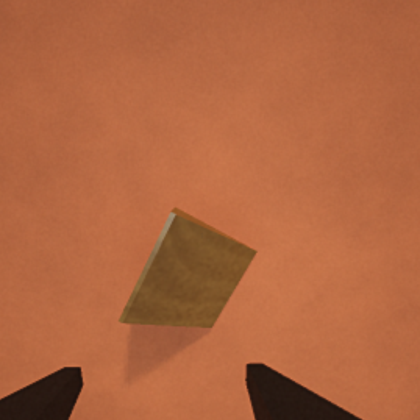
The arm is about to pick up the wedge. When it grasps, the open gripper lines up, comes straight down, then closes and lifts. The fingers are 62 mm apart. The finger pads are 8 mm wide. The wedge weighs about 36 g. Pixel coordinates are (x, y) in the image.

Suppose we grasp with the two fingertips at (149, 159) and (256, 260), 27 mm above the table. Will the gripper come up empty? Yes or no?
Yes
